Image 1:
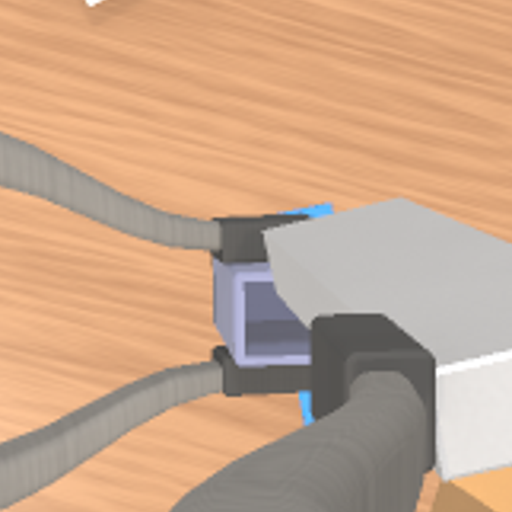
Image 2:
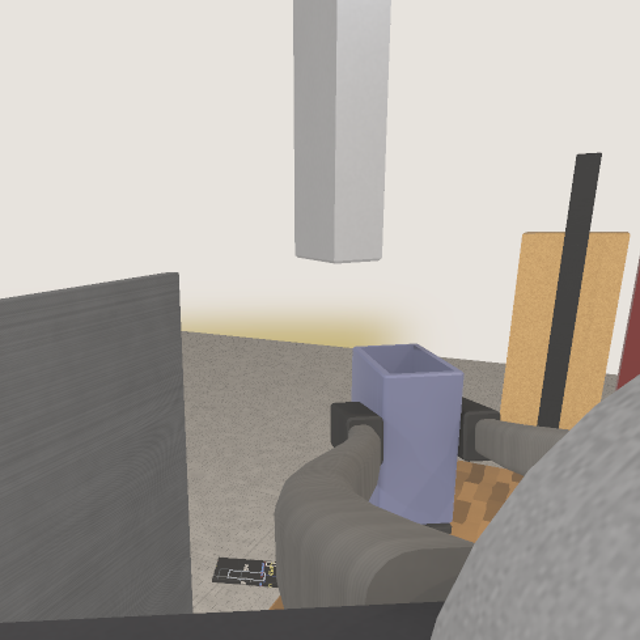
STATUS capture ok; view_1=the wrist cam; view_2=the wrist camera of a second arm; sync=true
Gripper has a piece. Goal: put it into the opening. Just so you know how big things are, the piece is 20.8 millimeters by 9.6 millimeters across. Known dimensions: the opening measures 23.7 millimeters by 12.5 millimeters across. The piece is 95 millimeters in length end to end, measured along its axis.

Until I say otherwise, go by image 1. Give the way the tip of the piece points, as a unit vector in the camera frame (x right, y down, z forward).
[0.03, -0.14, 0.99]
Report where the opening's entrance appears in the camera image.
[316, 317]
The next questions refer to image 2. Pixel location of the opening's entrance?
[403, 358]
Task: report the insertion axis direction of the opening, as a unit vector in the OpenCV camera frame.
[0.05, 0.96, 0.29]
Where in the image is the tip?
[335, 259]
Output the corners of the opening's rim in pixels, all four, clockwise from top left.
[360, 347], [413, 344], [454, 370], [390, 373]
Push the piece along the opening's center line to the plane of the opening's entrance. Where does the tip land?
[333, 362]
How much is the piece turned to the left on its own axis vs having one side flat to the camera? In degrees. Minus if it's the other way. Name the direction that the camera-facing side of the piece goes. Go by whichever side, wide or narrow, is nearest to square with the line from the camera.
-23.7
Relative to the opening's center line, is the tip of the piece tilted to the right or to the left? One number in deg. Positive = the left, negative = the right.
0.0
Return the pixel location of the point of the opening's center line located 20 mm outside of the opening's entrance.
[407, 262]
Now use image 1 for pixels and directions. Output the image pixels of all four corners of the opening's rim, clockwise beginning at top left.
[243, 282], [389, 277], [389, 353], [244, 357]
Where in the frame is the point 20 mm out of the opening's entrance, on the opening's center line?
[340, 342]
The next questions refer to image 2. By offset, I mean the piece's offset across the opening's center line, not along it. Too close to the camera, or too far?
Too close.
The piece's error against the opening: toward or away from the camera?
Toward
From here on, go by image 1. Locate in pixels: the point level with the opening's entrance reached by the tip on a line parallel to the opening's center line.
[312, 227]
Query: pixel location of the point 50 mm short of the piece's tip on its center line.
[421, 303]
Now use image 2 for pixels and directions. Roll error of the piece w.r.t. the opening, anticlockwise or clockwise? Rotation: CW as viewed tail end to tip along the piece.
Anticlockwise
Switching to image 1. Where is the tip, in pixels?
[337, 244]
